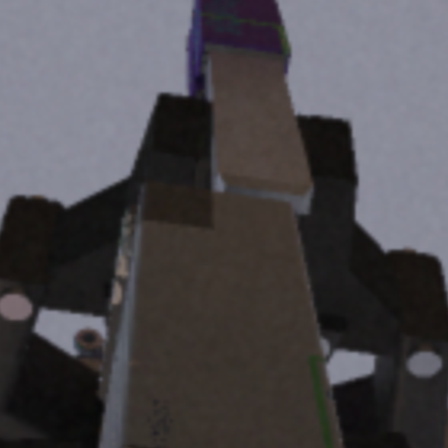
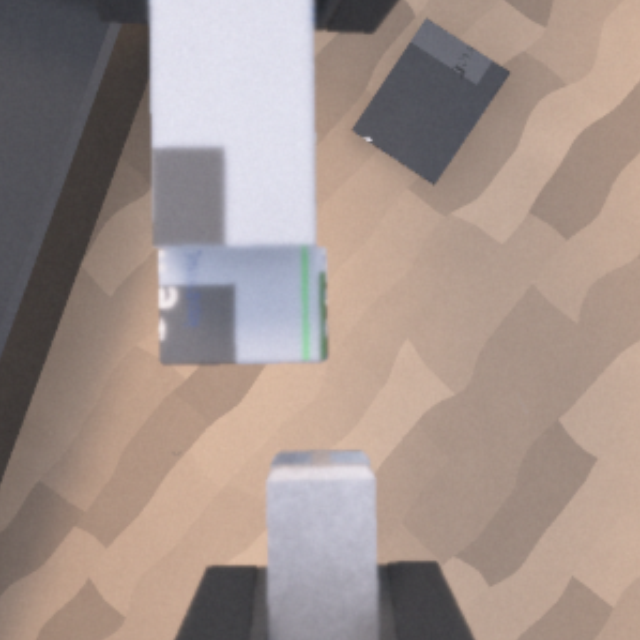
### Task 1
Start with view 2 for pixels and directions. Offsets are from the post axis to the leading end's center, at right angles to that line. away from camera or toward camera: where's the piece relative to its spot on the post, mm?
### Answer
toward camera, 2.1 mm
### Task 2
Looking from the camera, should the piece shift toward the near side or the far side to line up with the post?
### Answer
Far side
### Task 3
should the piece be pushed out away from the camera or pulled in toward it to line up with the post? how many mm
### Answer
pushed out away from the camera, 2.1 mm
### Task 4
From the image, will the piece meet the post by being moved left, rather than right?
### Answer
No
